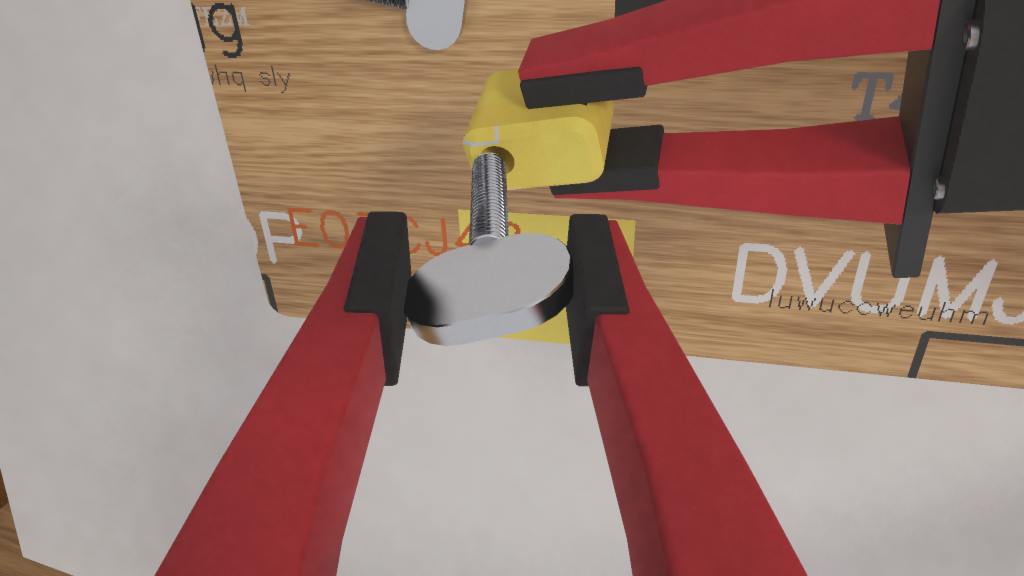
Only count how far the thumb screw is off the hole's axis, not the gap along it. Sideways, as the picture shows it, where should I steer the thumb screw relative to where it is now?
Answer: Further right
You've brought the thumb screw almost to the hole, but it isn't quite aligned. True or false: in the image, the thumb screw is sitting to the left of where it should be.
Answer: True
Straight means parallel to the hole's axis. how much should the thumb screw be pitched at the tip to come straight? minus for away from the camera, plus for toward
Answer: +13°
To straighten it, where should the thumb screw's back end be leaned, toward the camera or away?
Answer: It should be leaned away from the camera.
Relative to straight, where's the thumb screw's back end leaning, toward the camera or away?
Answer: It's leaning toward the camera.
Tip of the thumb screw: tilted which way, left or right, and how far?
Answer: 9° to the left
